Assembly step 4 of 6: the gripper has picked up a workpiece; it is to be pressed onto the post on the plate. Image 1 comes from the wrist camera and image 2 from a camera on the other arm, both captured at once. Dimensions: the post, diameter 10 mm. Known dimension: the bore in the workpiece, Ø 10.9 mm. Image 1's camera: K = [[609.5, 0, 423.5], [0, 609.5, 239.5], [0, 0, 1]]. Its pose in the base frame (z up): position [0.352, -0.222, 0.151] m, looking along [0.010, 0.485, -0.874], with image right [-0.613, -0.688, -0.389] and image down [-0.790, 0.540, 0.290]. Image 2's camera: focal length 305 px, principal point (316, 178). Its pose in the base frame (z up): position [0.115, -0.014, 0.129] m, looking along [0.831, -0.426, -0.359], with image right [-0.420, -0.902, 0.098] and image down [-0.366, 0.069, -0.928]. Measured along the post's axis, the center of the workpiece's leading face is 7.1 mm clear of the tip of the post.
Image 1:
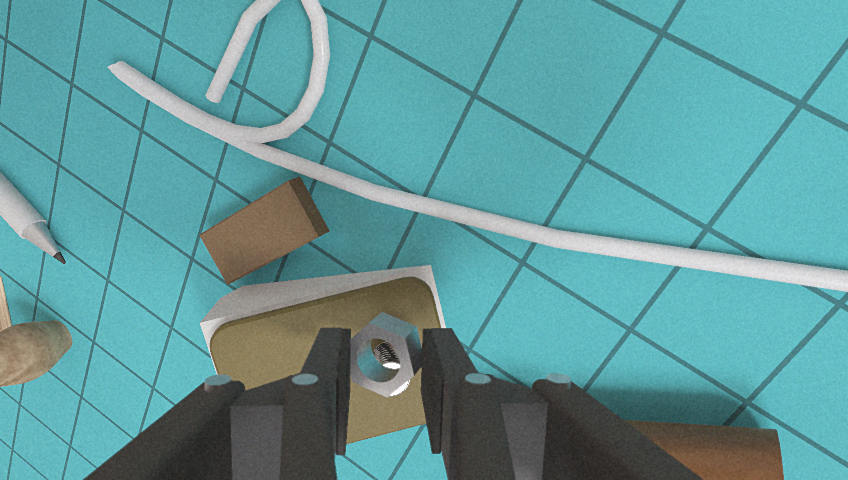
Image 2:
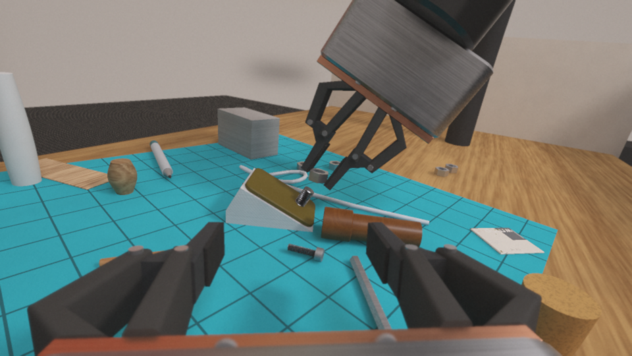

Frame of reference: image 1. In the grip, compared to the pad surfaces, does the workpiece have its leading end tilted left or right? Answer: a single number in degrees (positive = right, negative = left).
23

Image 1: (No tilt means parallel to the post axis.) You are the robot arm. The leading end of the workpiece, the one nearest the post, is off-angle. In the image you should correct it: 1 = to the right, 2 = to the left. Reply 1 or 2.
2

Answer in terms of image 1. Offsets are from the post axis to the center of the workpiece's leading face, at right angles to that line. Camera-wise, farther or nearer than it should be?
Nearer
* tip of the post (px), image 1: (390, 379)
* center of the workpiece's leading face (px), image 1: (391, 347)
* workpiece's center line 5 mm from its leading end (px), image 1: (383, 354)
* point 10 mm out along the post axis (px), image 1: (392, 396)
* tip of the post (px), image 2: (309, 189)
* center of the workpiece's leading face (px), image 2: (317, 180)
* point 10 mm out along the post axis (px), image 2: (316, 180)
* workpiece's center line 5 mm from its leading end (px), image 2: (318, 175)
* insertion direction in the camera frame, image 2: [-0.56, 0.77, 0.32]
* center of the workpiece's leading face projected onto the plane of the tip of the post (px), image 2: (312, 186)
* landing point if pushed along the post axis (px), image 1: (390, 337)

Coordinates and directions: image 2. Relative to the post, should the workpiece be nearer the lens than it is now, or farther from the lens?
Nearer
